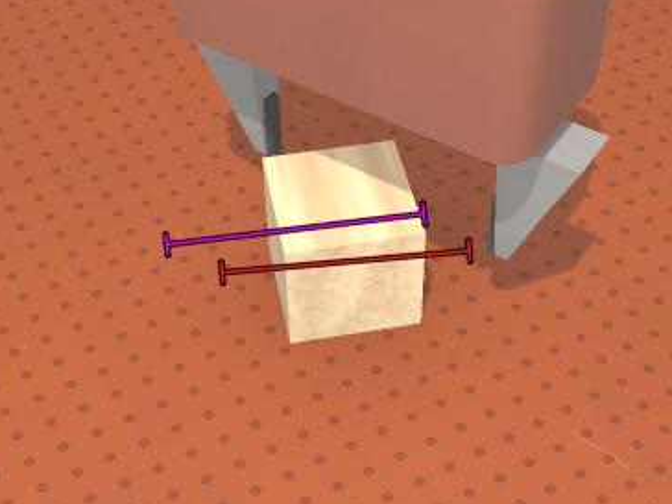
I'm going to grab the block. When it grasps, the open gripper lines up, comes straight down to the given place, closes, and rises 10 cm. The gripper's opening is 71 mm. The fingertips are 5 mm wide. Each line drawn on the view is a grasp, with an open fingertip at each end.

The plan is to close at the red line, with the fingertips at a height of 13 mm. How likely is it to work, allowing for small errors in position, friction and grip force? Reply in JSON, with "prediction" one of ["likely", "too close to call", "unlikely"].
{"prediction": "likely"}
